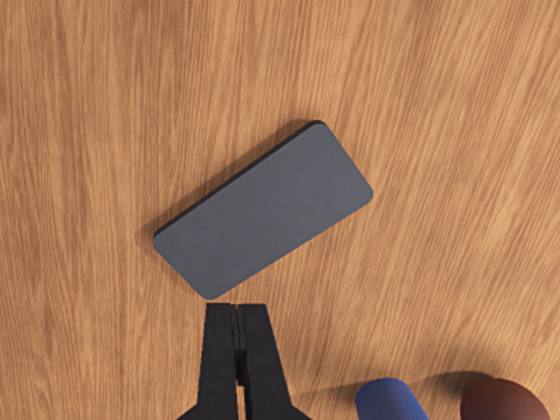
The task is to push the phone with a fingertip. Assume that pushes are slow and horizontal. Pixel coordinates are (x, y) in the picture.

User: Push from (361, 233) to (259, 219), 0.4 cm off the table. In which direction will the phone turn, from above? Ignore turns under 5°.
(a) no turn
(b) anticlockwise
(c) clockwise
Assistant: b
